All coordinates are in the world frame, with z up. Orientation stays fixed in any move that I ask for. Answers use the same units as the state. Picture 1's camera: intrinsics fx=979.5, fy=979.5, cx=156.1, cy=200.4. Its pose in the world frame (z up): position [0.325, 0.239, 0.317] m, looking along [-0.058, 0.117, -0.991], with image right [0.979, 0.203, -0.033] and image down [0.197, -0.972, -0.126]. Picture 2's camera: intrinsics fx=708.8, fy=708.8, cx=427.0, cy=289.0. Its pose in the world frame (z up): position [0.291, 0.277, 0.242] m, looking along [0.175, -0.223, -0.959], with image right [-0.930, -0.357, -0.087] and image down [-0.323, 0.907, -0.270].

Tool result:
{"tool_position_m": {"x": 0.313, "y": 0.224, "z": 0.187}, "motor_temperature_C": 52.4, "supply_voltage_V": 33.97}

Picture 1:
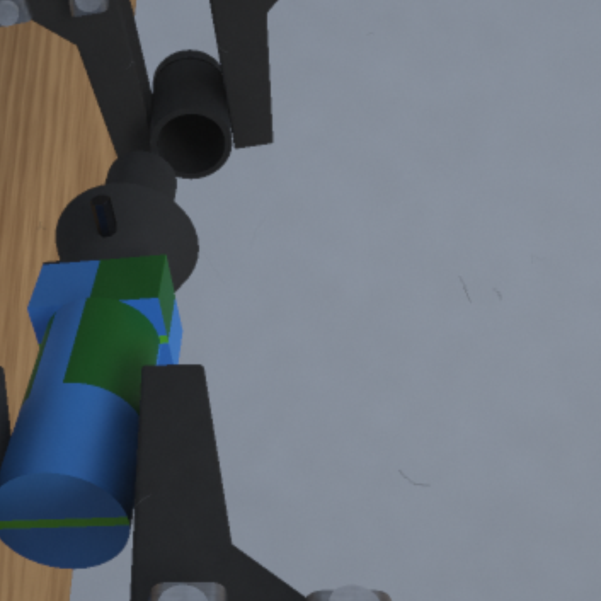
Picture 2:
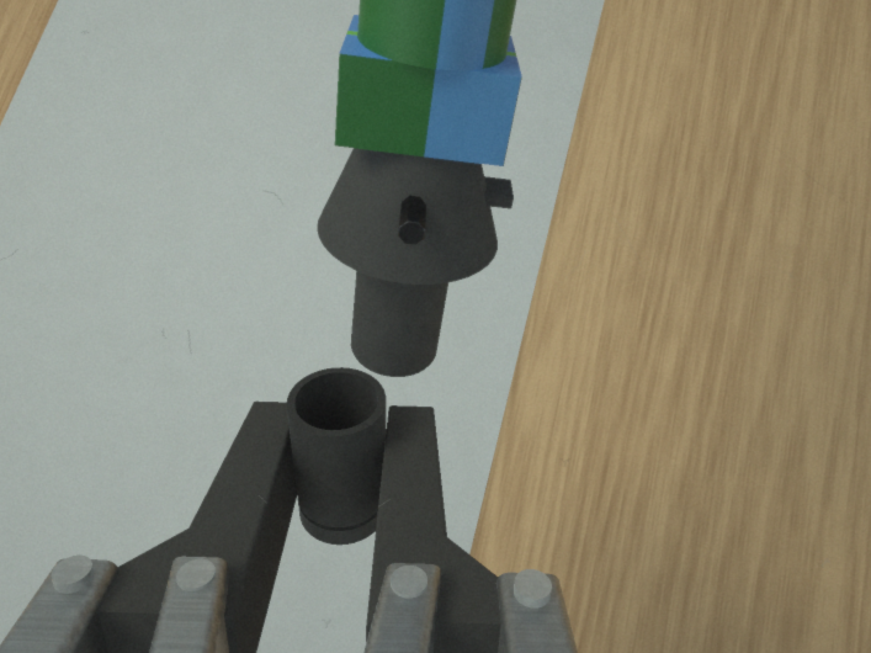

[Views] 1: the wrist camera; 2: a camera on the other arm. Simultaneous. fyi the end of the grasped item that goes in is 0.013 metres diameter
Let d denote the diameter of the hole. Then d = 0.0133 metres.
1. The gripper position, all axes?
{"x": 0.313, "y": 0.224, "z": 0.187}
